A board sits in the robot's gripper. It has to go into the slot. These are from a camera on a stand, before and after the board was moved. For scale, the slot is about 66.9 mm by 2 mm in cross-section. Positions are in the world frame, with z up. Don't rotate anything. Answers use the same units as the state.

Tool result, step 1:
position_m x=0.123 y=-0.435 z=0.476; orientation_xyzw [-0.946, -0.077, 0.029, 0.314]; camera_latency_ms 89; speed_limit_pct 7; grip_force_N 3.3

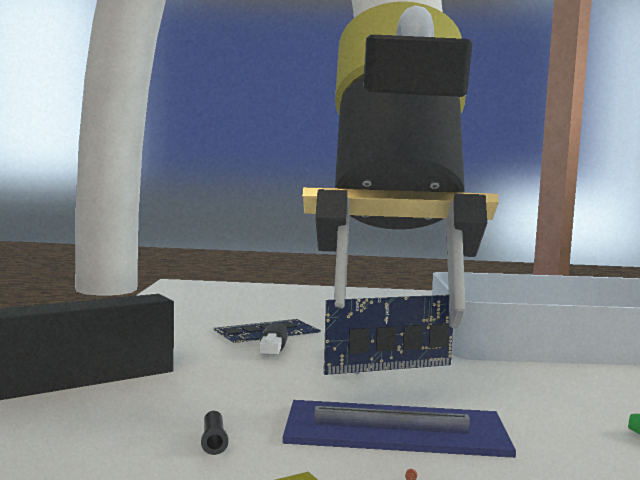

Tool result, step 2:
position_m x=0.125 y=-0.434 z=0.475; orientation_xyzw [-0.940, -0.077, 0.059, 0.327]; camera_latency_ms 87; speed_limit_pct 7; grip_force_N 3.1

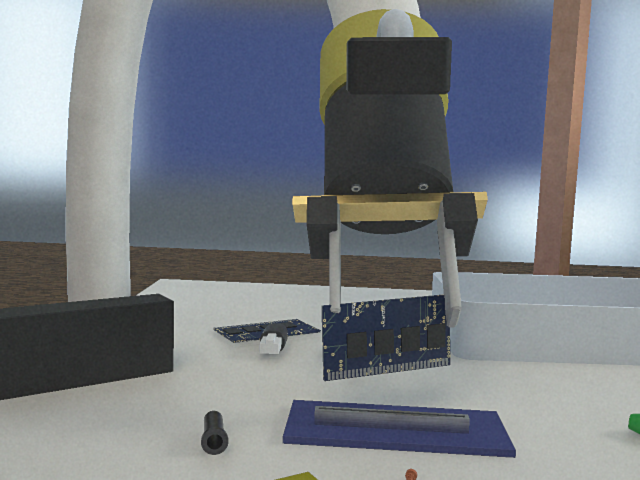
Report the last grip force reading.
3.1 N
